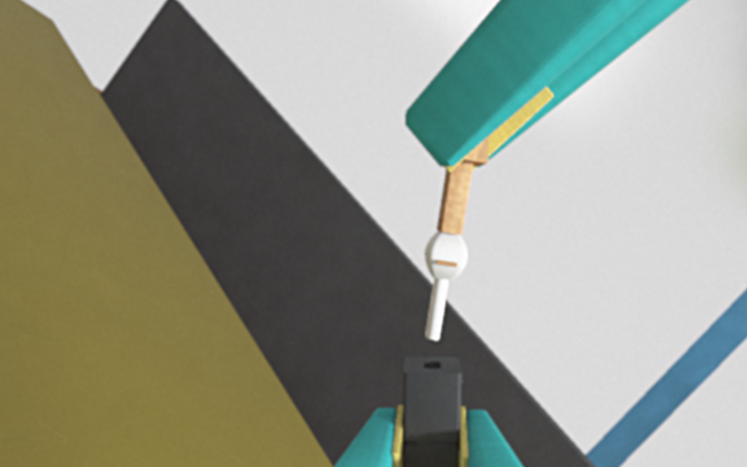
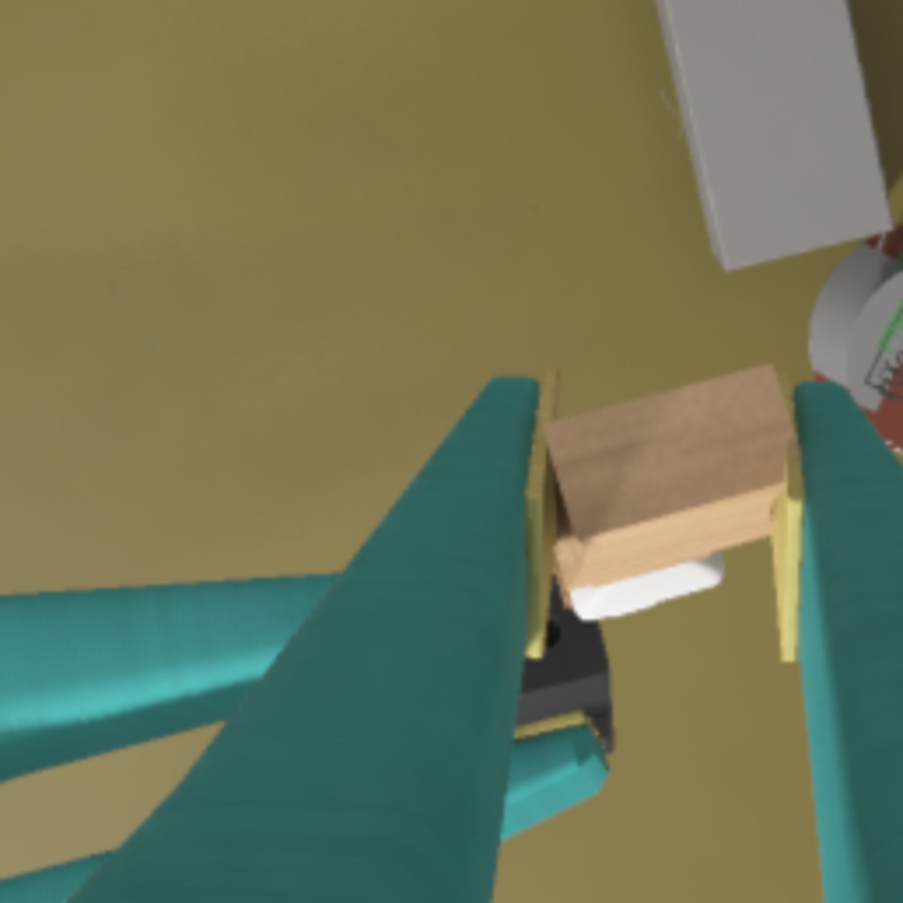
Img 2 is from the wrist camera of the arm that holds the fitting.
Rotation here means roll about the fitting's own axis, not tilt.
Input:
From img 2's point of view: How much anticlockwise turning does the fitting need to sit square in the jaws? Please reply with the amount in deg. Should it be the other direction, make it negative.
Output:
-18

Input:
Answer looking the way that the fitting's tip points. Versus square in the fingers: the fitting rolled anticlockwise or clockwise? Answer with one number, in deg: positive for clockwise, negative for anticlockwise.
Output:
-18
